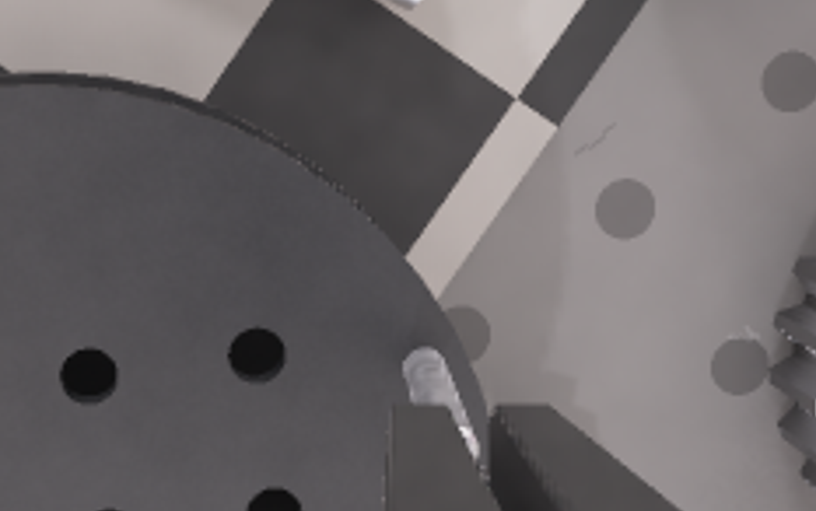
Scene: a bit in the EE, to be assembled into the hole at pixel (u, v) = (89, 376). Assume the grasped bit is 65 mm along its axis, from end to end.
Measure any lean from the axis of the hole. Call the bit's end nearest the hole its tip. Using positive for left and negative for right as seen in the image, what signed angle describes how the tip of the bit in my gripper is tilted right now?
-5°
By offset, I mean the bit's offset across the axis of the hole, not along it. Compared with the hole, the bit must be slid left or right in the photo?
Left
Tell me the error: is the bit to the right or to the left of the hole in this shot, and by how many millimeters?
To the right, 36.8 millimeters
